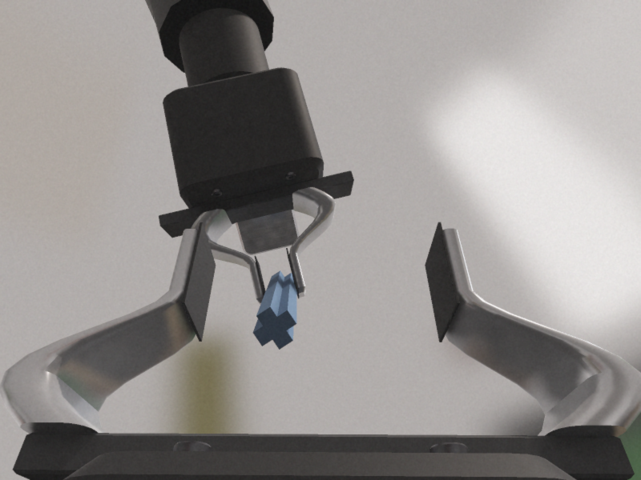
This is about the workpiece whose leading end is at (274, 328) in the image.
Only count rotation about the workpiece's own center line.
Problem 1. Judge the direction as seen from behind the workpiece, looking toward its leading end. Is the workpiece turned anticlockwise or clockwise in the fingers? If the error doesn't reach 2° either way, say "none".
Clockwise

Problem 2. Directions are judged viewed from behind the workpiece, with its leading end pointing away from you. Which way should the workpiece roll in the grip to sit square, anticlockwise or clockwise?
Anticlockwise
